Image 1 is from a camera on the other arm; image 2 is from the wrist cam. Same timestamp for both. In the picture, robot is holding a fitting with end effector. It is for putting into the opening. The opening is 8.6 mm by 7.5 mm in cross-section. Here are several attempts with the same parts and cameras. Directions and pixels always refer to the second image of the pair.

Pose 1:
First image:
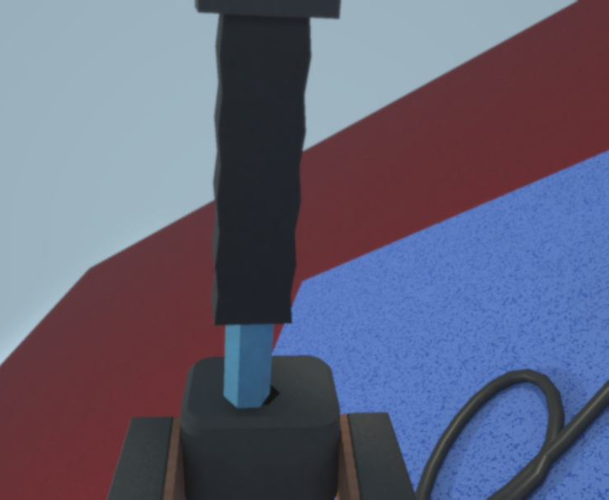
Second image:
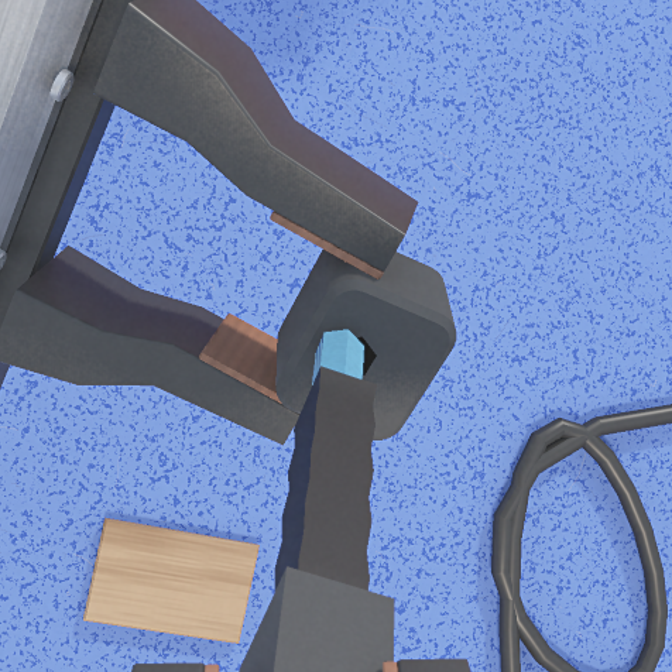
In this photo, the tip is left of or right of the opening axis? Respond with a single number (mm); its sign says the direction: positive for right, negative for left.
-1.6
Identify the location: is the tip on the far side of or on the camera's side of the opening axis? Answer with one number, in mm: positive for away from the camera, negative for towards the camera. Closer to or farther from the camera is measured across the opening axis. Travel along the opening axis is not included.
-2.7
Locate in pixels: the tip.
[340, 347]
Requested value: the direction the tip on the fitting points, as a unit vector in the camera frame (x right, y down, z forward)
[0.05, -0.56, 0.83]

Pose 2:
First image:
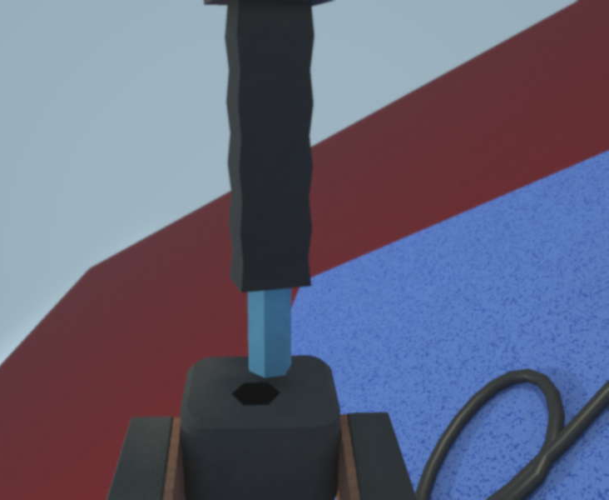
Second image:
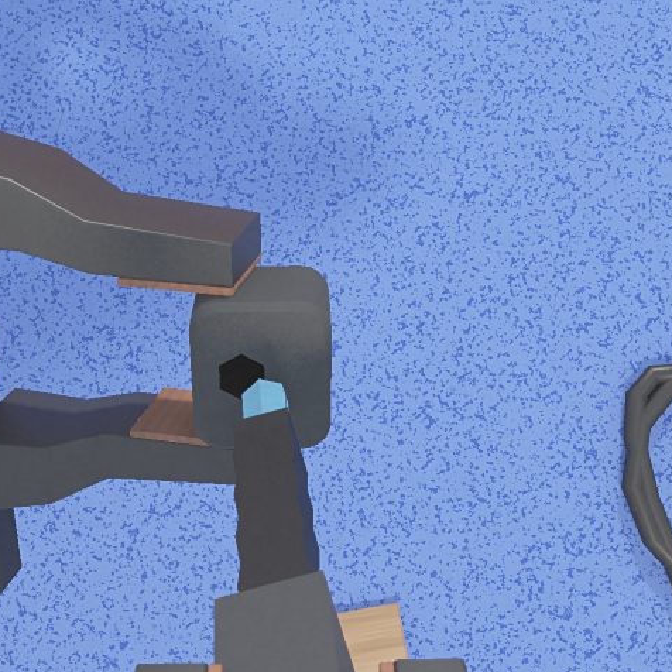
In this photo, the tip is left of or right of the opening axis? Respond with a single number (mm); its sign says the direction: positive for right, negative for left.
4.1
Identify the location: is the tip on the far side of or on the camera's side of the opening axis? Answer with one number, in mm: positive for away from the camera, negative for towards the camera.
2.2
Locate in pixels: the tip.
[265, 398]
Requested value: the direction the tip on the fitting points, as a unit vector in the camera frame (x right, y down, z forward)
[-0.10, -0.44, 0.89]

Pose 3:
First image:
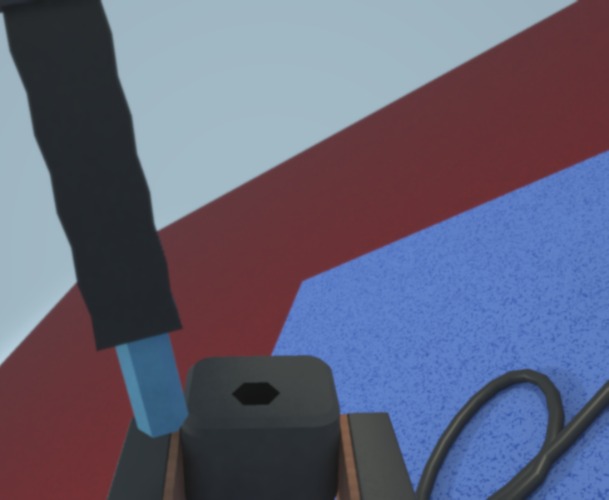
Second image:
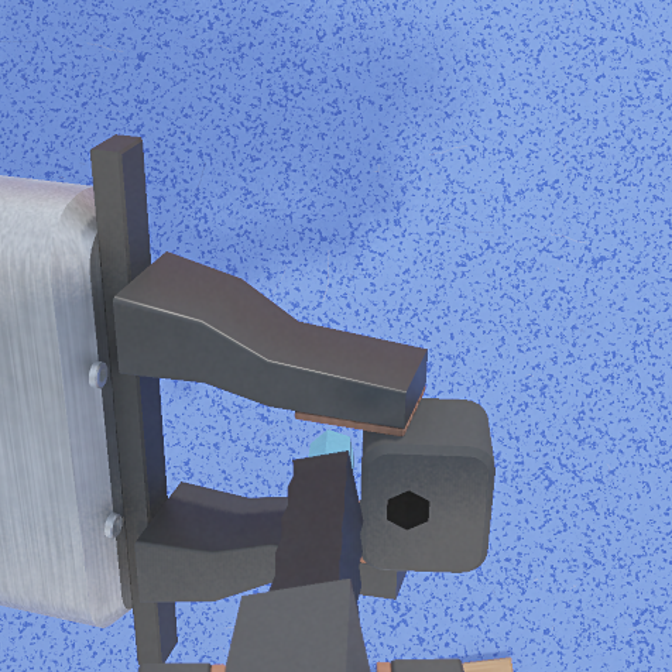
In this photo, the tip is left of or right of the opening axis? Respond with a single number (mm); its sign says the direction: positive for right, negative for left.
-13.4
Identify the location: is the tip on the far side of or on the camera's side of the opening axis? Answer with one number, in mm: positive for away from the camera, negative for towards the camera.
-14.2
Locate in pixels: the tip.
[332, 449]
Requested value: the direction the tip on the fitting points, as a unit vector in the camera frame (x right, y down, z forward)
[0.03, -0.32, 0.95]

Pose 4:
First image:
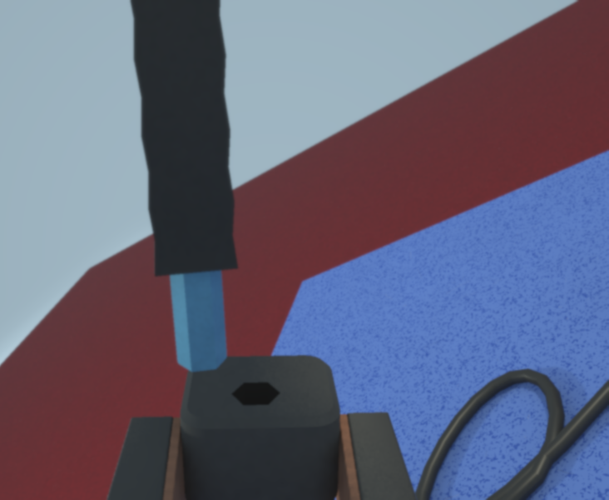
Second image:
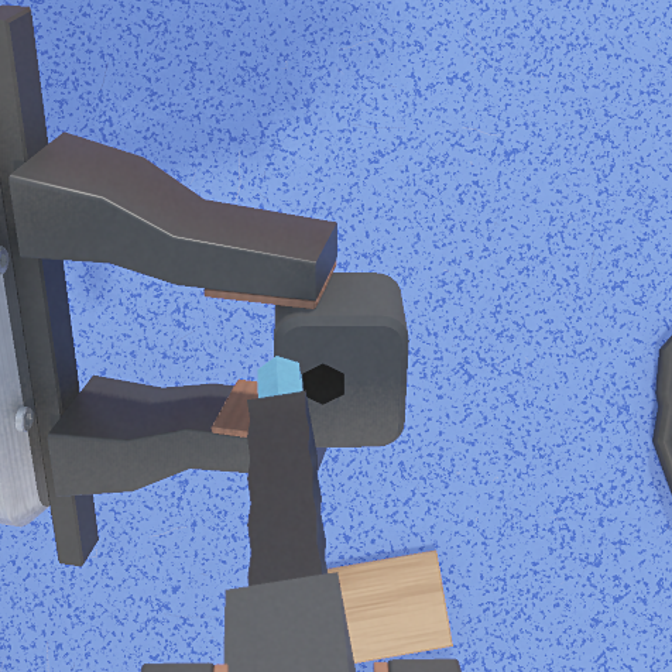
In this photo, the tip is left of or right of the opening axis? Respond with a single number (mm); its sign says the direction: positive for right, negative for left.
-7.2
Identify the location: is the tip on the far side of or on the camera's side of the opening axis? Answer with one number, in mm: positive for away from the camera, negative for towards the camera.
-8.4
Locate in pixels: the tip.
[280, 375]
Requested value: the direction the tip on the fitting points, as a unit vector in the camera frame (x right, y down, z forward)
[-0.07, -0.50, 0.86]

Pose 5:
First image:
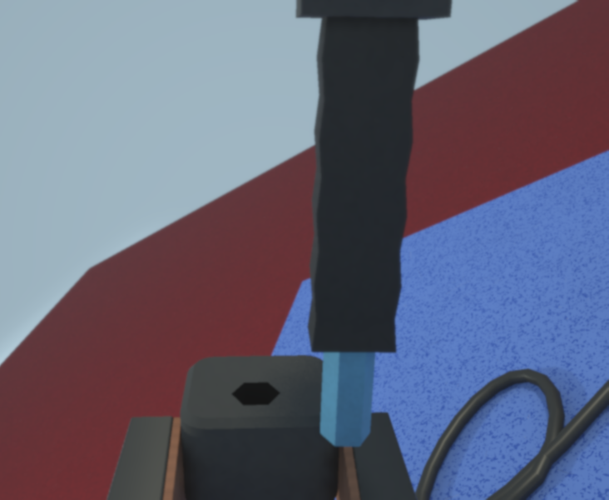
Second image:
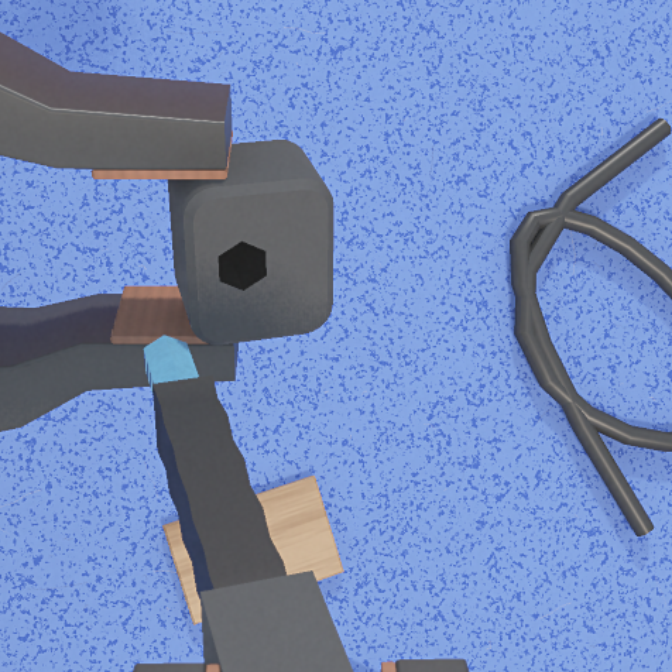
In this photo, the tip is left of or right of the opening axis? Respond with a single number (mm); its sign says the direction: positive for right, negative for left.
-15.9
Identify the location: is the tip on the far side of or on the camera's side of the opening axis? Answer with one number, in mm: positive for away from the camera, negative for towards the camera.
10.4
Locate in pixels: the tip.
[165, 354]
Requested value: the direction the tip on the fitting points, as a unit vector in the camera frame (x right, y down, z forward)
[-0.30, -0.54, 0.79]

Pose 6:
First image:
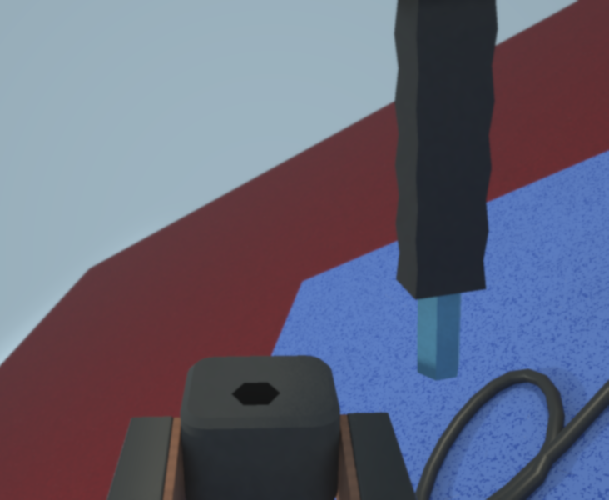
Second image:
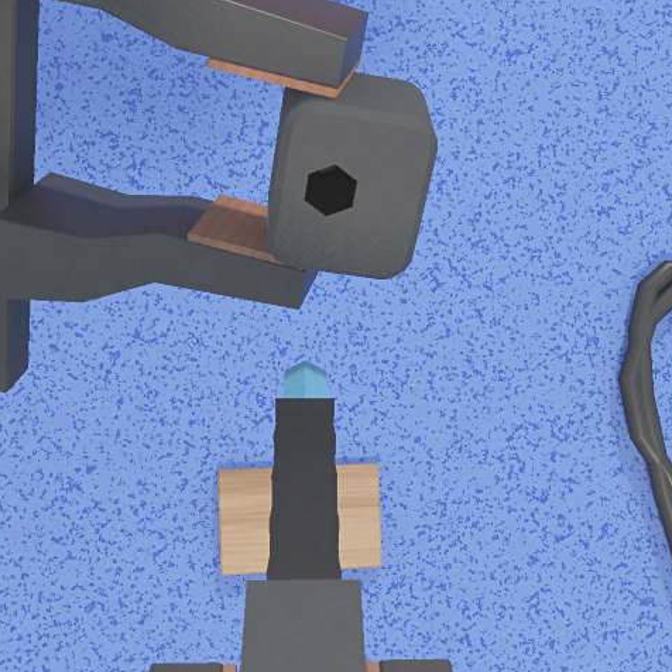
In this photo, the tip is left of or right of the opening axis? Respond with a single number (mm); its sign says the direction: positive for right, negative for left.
-5.0
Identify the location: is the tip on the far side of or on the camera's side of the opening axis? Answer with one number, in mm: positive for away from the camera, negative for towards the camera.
31.8
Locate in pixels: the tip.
[305, 380]
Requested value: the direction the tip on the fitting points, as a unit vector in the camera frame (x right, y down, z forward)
[-0.03, -0.49, 0.87]
